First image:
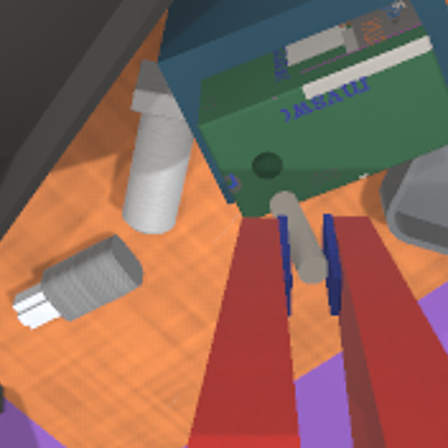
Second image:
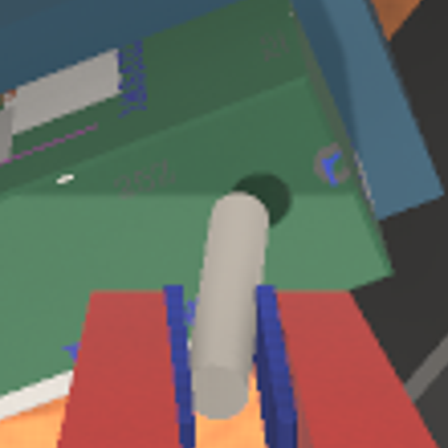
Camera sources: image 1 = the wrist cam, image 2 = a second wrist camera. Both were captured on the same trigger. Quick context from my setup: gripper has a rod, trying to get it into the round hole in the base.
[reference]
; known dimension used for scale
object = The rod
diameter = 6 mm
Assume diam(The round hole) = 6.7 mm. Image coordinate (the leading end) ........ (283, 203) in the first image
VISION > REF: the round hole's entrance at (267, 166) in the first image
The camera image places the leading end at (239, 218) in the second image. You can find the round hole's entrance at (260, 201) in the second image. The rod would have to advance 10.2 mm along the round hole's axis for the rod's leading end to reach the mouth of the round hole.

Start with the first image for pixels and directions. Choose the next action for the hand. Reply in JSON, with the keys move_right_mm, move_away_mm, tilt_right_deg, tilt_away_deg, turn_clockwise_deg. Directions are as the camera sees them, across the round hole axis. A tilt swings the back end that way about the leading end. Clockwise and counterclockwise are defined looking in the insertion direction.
{"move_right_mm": -2.8, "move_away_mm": -3.9, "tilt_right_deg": -9, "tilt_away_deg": 3, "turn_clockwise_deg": 0}
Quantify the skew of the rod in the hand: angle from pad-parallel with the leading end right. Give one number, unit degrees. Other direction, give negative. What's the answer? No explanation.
-9
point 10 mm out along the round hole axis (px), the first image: (268, 188)
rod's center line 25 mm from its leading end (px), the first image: (309, 261)
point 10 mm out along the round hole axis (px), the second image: (269, 248)
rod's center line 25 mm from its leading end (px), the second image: (219, 369)
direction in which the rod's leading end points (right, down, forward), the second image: [0.15, -0.35, 0.92]
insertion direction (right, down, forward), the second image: [0.00, -0.29, 0.96]
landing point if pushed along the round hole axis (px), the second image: (232, 171)
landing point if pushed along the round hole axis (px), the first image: (281, 180)
